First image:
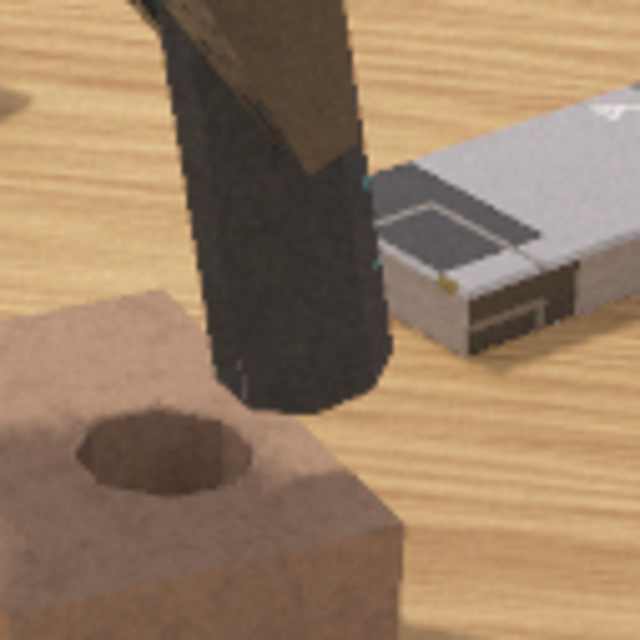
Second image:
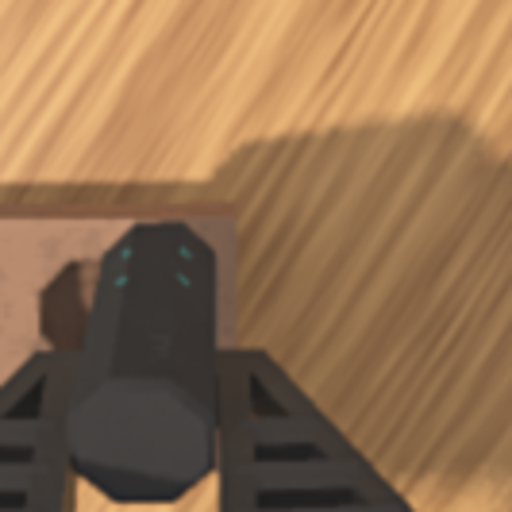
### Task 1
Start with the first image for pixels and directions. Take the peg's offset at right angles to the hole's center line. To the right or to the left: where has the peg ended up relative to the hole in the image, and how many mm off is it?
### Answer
To the right, 11.8 mm
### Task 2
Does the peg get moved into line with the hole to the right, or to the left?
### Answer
left
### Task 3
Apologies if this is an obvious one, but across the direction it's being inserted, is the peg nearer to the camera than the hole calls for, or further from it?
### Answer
nearer
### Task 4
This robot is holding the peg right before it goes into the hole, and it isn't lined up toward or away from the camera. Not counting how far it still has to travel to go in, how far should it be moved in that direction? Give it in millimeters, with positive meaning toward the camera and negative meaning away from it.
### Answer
-4.7 mm
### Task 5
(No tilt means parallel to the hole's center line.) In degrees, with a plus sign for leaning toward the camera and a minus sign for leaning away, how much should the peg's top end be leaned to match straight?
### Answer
-5°
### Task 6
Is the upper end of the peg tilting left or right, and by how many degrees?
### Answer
Left, 10 degrees
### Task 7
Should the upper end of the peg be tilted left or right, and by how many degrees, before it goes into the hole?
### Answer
Right, 10 degrees
